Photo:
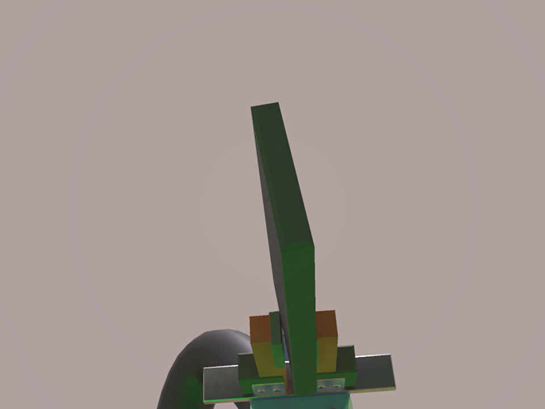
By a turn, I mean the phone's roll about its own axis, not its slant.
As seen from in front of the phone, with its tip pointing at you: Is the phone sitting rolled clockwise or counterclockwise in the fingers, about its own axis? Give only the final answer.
Counterclockwise
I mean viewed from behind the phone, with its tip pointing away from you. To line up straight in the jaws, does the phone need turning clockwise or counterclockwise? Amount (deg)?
Counterclockwise, 7°
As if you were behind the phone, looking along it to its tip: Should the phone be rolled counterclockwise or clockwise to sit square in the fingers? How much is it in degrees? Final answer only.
Counterclockwise, 7°
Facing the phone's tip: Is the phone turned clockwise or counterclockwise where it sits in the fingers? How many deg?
Counterclockwise, 7°
